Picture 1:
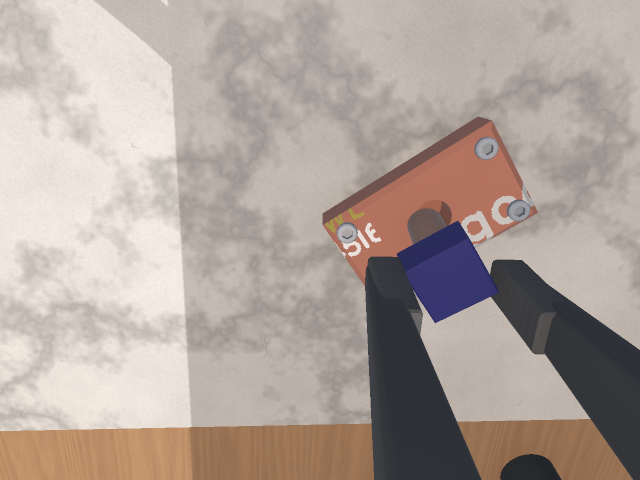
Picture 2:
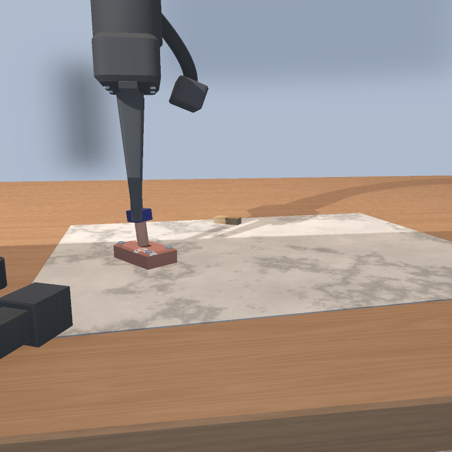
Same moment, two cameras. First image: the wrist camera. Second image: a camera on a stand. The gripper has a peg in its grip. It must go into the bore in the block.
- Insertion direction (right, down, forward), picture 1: [0.00, -0.36, 0.93]
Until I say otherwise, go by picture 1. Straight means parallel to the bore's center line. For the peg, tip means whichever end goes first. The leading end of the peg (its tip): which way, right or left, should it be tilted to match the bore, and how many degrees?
Left, 2°
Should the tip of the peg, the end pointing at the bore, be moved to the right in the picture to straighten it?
No
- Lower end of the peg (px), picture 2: (143, 244)
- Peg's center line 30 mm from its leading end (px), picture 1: (447, 273)
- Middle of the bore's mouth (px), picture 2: (145, 245)
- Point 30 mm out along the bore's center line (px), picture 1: (463, 254)
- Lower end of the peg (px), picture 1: (424, 224)
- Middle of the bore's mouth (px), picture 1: (433, 217)
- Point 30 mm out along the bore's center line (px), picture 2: (144, 215)
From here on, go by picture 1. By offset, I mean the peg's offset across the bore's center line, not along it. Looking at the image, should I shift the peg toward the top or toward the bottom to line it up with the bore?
Shift it toward the top of the image.
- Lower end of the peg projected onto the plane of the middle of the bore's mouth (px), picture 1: (424, 223)
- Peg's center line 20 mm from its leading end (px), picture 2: (140, 224)
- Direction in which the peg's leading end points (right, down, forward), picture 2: [0.10, 0.98, 0.19]
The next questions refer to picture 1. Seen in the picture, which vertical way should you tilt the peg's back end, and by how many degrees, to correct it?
Up, 5°
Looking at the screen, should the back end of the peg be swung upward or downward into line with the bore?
upward
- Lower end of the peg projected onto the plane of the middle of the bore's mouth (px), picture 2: (143, 245)
